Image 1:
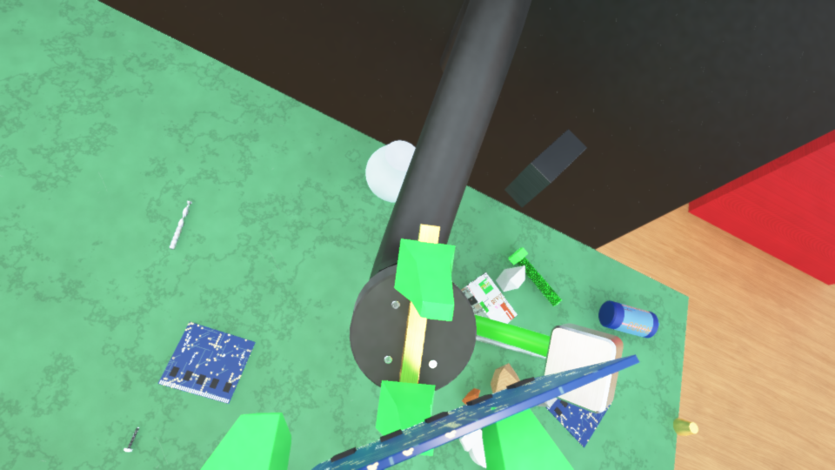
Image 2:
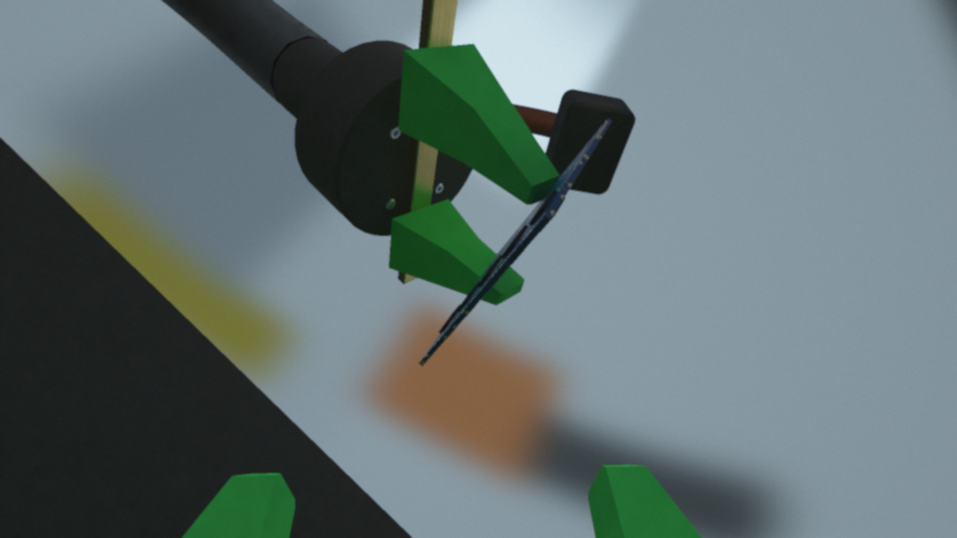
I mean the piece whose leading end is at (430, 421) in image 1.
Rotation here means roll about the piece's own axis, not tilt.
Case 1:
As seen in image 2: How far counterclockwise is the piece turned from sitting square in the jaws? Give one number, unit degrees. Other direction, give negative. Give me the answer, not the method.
-19
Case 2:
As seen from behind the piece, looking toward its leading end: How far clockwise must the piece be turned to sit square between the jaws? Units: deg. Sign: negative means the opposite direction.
+19
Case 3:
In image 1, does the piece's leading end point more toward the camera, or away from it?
Away
